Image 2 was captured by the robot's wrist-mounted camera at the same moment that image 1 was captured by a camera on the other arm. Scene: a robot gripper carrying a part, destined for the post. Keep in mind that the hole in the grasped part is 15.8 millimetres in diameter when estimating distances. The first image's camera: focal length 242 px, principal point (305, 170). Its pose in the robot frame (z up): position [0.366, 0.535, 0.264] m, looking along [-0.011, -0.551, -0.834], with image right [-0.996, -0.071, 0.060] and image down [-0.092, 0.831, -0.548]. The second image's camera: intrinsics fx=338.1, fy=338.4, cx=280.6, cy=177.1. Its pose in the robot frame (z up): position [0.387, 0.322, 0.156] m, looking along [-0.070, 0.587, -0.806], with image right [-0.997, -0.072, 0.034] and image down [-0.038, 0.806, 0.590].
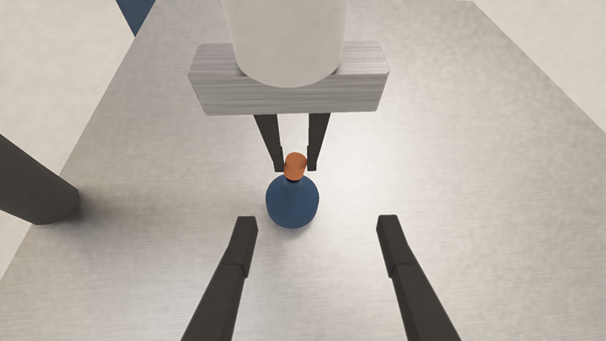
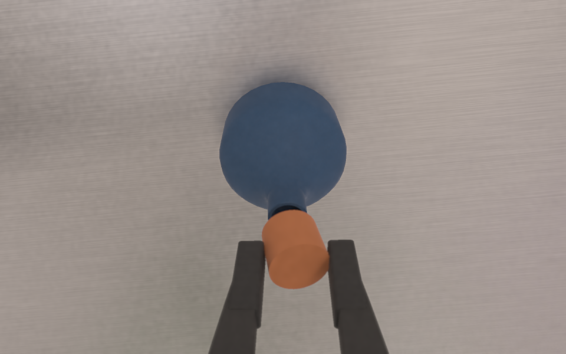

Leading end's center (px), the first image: (293, 171)
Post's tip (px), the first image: (293, 177)
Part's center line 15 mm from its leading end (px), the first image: (296, 162)
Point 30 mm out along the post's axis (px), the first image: (293, 159)
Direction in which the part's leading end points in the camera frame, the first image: [-0.21, 0.59, 0.78]
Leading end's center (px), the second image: (289, 231)
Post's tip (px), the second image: (287, 217)
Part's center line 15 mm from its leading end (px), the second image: (298, 262)
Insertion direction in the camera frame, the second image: [-0.03, -0.59, 0.81]
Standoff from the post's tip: 9 mm
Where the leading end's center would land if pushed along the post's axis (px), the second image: (287, 215)
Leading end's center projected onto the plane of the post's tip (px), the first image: (293, 176)

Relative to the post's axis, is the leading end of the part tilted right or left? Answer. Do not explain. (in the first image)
Left

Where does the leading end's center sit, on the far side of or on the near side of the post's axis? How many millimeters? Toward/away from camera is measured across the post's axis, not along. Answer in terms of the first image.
Far side, 1 mm

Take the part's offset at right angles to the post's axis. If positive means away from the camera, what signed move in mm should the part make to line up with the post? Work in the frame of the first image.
-1 mm

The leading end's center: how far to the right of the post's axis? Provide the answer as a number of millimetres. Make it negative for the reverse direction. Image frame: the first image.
0

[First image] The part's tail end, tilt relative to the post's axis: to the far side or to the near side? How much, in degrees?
Far side, 3.7°

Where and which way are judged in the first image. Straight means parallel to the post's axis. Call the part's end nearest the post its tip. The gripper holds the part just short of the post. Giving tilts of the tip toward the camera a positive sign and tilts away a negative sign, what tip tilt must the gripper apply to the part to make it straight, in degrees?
-3.7°

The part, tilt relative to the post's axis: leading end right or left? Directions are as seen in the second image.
Left

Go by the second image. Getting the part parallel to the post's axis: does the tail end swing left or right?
Left
